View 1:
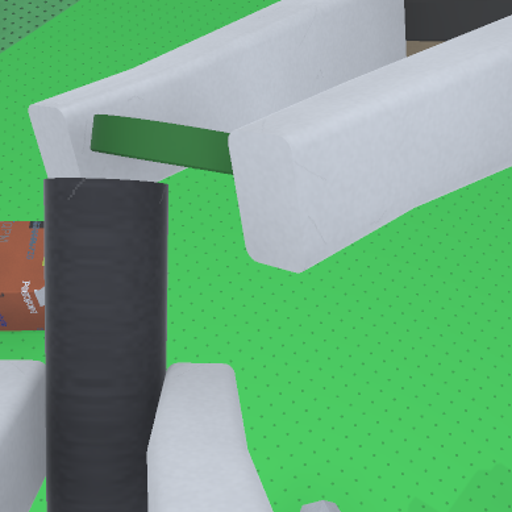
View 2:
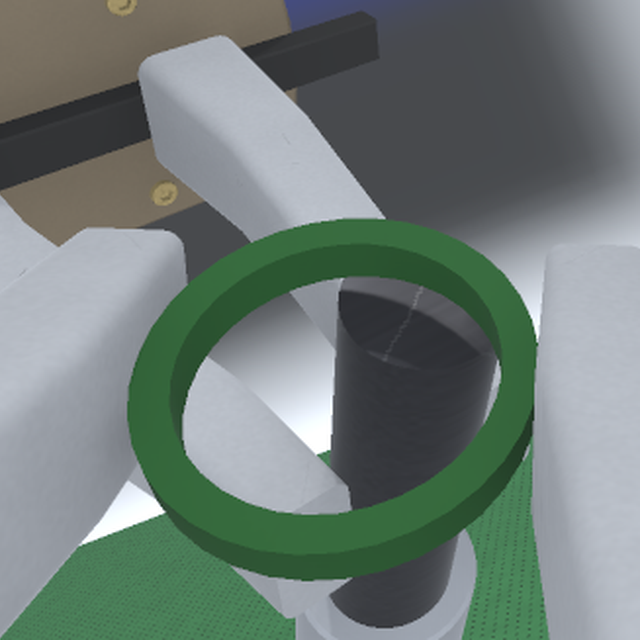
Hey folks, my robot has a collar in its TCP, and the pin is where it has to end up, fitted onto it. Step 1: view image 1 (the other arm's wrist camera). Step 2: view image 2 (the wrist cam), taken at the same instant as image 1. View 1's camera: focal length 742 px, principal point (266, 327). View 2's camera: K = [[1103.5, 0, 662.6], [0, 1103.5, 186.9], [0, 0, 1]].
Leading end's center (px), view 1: (208, 170)
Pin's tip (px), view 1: (107, 182)
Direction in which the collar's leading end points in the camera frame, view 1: [-0.16, 0.97, 0.19]
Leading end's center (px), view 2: (347, 397)
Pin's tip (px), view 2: (424, 301)
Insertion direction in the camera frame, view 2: [-0.23, 0.70, 0.68]
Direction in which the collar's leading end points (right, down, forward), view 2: [-0.09, 0.69, 0.72]
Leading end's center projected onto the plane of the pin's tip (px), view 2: (346, 413)
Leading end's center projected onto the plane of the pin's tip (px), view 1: (207, 188)

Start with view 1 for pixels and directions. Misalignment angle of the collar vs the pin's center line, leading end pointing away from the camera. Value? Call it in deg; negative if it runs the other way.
5

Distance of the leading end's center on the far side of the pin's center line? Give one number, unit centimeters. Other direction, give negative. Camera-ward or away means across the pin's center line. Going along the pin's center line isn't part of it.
0.5

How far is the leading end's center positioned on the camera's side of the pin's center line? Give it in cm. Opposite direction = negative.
-0.5

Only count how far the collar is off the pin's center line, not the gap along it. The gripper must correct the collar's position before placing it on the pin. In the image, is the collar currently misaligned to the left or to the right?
To the right

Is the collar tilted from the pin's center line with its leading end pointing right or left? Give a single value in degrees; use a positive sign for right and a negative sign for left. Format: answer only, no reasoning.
-7

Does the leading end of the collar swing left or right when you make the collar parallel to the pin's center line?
Right
